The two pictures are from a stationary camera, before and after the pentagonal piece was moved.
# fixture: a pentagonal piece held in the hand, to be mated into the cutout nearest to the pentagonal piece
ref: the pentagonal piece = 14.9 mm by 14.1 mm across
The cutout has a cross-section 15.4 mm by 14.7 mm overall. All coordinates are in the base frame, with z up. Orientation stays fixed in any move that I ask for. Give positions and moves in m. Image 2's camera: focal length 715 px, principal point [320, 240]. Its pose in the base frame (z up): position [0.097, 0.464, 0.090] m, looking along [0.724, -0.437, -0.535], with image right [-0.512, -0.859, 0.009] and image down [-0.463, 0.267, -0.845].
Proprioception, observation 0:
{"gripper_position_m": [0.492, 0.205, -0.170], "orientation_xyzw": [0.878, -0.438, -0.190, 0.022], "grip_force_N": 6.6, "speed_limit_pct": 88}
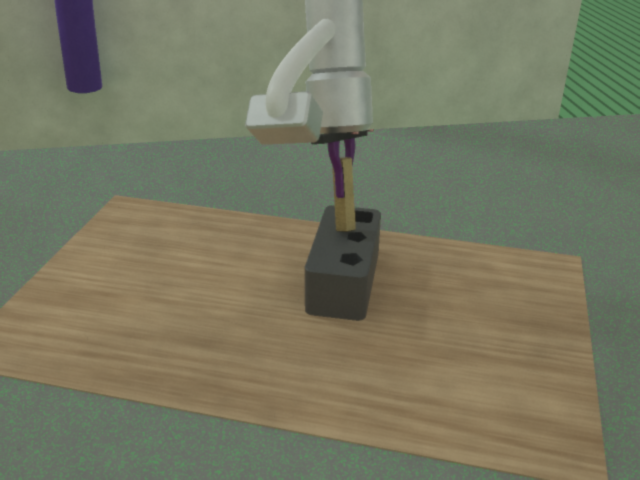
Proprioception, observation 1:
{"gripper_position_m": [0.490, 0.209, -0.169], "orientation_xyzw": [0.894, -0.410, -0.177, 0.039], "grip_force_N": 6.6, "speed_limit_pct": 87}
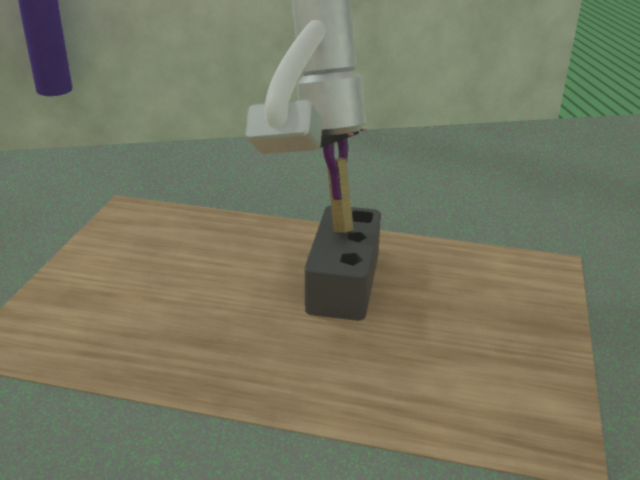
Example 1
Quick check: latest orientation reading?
[0.894, -0.410, -0.177, 0.039]
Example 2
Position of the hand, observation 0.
[0.492, 0.205, -0.170]
